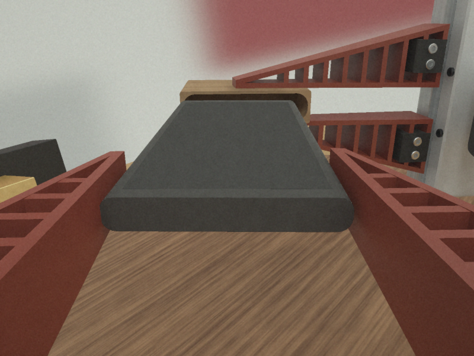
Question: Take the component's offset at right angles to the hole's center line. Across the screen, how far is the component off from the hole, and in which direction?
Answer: 4 mm to the left
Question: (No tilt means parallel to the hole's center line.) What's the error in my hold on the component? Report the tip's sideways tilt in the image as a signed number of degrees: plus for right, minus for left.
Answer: 3°
